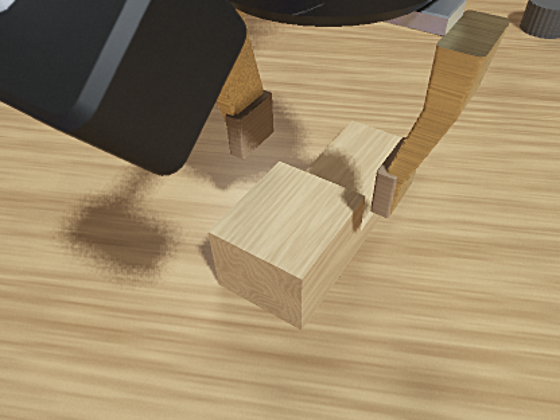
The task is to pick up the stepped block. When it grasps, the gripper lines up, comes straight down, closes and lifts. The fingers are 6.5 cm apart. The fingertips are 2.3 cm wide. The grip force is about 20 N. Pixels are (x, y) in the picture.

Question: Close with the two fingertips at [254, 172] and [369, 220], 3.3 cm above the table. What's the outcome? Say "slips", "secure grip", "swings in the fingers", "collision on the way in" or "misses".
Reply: secure grip
